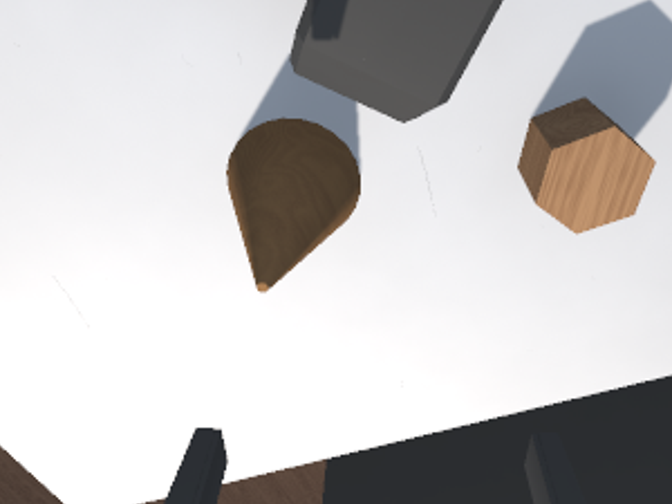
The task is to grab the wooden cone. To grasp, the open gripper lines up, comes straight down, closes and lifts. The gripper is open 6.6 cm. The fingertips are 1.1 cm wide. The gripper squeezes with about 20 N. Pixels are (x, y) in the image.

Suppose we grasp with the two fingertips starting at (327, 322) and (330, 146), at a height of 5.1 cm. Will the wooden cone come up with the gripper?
No
